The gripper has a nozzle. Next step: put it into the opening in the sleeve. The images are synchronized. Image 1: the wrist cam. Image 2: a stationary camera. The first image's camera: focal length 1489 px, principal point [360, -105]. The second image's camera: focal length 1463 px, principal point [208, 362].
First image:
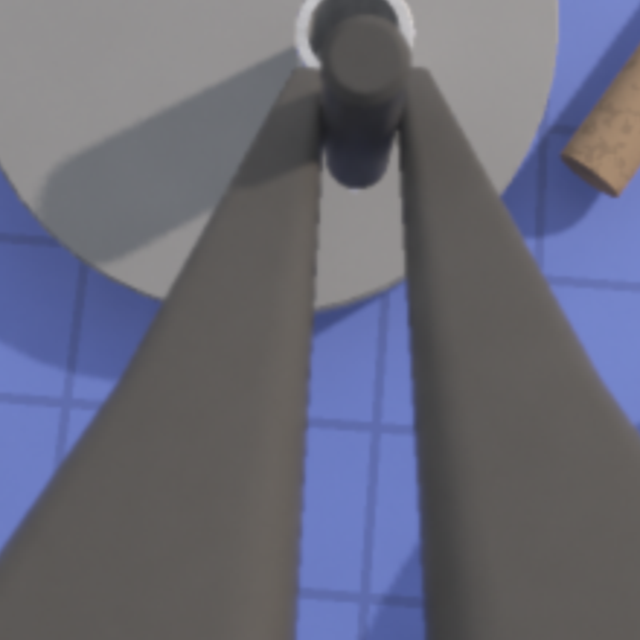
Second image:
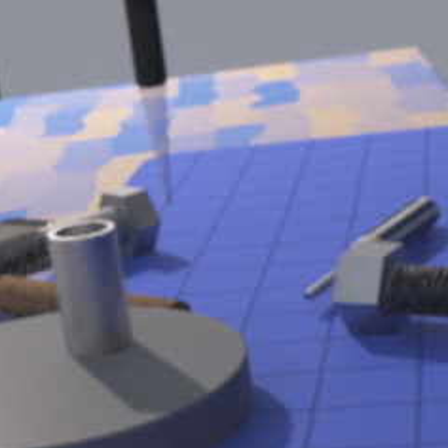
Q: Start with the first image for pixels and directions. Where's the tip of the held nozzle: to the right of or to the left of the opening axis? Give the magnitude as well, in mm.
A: 0.1 mm right

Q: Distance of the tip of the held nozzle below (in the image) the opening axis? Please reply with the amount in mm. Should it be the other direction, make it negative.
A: 25.7

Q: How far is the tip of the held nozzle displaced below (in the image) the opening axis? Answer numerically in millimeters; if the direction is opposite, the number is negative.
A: 25.7

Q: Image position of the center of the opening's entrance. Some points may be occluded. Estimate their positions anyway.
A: [353, 31]

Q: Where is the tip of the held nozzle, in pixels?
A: [354, 188]

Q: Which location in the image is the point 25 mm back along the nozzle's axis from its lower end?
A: [356, 166]

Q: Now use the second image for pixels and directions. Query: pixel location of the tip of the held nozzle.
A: [169, 203]

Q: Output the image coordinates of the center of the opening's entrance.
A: [81, 229]

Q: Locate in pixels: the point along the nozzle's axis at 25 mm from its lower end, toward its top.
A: [156, 113]

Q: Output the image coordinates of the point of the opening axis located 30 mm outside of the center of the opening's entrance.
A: [63, 123]

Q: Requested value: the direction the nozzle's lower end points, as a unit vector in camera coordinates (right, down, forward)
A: [0.13, 0.94, 0.32]

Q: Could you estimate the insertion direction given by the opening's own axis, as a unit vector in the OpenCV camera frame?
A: [0.13, 0.93, 0.34]

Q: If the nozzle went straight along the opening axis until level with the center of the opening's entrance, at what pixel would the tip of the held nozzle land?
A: [171, 219]

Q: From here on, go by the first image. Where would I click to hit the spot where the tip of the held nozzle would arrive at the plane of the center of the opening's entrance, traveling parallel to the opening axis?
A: [354, 191]
